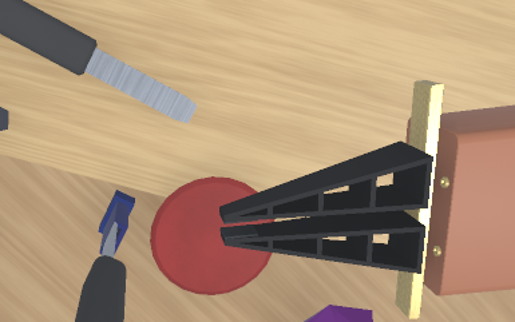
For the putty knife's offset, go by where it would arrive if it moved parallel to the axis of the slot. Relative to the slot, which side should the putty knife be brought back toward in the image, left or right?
Right

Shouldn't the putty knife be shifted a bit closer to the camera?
No
